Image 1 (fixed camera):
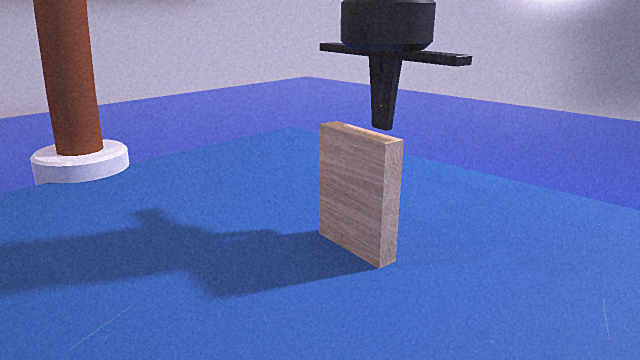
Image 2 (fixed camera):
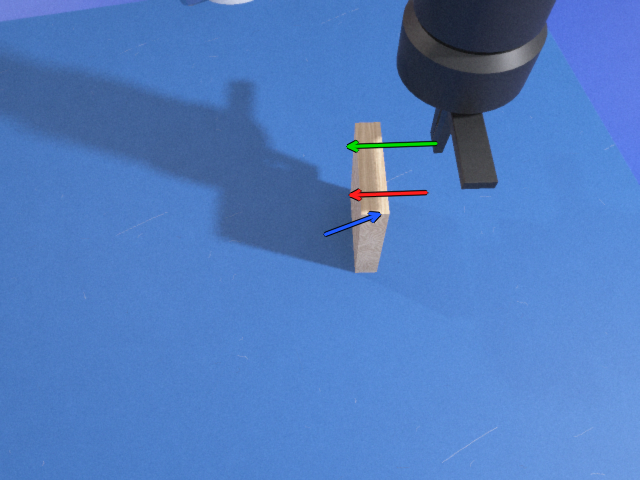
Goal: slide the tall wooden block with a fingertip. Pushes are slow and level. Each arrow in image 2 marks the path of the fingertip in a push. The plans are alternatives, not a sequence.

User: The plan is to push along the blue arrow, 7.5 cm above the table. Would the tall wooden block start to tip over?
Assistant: Yes.

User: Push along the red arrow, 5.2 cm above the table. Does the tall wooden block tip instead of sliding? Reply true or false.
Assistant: true
